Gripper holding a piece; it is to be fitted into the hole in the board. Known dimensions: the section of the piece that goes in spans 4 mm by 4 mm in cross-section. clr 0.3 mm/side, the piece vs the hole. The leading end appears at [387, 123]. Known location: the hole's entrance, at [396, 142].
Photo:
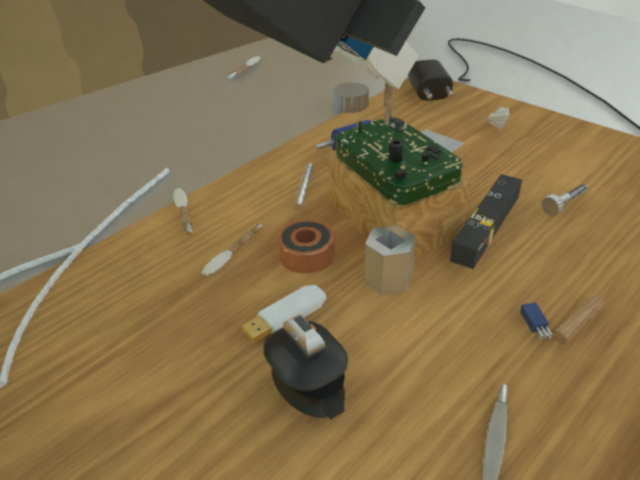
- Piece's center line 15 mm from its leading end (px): [388, 100]
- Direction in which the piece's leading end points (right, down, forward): [0.03, 0.78, 0.62]
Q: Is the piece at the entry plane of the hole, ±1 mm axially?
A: No
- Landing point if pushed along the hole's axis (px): [386, 143]
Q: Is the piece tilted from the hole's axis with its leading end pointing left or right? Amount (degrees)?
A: 0°
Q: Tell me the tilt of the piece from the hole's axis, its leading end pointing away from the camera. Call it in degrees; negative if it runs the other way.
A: 0
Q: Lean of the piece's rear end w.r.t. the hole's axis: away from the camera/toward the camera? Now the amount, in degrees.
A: 0°
